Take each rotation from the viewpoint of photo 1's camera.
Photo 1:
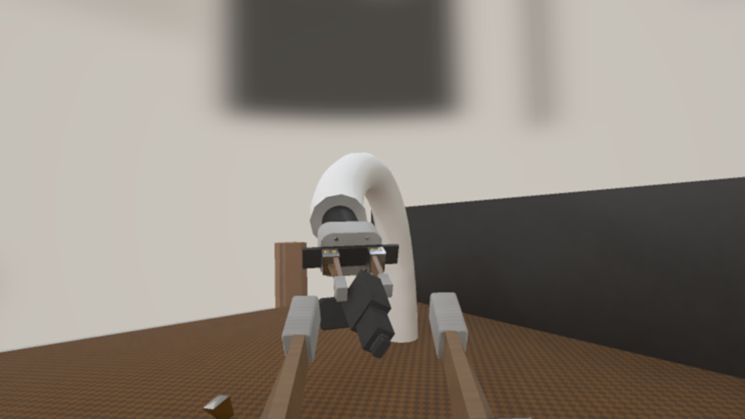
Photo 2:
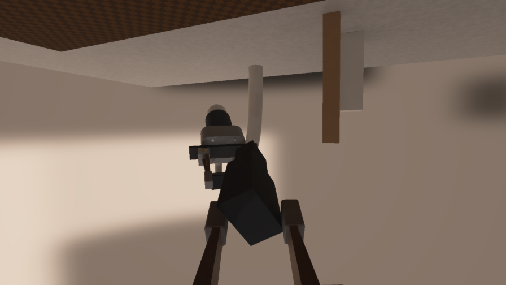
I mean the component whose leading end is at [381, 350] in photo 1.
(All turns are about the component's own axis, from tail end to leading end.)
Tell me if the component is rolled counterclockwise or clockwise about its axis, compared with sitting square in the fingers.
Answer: clockwise

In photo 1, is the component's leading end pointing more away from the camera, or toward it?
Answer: toward

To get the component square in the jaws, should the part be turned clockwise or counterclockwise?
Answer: counterclockwise
